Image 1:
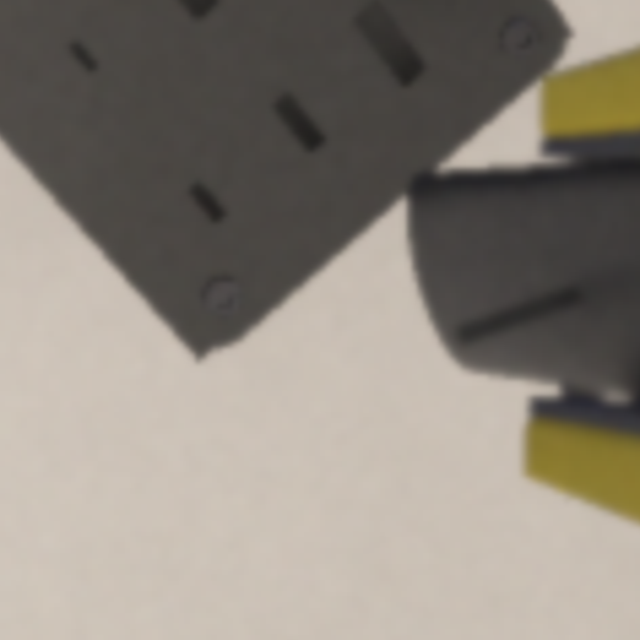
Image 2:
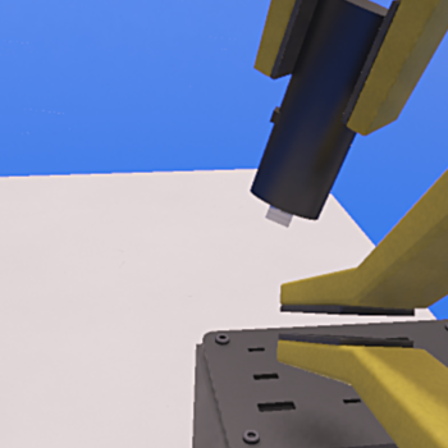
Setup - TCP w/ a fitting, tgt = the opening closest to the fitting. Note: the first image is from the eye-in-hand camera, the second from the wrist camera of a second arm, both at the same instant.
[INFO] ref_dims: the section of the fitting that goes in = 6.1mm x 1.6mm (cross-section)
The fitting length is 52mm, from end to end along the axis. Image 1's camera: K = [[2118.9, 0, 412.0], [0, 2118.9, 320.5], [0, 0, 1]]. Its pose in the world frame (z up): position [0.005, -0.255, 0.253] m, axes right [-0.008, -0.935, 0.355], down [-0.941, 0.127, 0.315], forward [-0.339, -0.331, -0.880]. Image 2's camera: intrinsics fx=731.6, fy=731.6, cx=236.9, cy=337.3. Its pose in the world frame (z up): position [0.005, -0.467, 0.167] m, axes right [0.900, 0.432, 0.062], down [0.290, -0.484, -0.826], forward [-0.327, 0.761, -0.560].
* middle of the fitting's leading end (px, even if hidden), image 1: x=426, y=271
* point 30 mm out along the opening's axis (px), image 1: x=400, y=199
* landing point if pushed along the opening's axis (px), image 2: x=262, y=368

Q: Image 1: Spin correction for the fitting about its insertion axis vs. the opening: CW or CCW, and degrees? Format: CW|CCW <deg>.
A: CCW 26

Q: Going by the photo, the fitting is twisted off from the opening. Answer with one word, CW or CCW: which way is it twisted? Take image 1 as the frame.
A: CW
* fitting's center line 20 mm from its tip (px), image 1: x=527, y=276
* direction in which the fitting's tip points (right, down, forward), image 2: [-0.29, 0.69, 0.66]
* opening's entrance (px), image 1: x=299, y=122
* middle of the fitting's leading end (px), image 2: x=277, y=221
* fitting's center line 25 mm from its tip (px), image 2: x=314, y=129
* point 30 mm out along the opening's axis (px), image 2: x=276, y=279
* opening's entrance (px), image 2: x=265, y=376

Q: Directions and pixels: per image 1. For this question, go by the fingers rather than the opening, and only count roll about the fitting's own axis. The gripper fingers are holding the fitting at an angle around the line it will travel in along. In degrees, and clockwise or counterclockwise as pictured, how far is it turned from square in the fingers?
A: 20 degrees, counterclockwise

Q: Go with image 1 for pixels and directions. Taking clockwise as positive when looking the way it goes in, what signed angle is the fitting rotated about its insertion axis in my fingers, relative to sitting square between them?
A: -20°
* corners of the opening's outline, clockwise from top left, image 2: x=252, y=374, x=277, y=373, x=279, y=378, x=254, y=380

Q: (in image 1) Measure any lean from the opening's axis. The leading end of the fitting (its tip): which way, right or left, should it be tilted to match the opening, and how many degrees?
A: Right, 2°

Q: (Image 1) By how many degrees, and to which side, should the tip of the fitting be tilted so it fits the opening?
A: 2° to the right
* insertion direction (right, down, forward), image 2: [-0.06, 0.83, 0.56]

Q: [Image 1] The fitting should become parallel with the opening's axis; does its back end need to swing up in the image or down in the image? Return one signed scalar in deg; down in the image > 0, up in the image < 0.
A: 16

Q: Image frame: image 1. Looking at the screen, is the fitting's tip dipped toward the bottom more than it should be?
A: Yes
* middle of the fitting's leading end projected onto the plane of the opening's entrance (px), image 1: x=273, y=147
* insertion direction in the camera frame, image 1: [-0.35, -0.31, 0.88]

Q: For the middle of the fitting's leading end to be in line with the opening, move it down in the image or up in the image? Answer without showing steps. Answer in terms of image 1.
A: up
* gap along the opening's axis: 44 mm
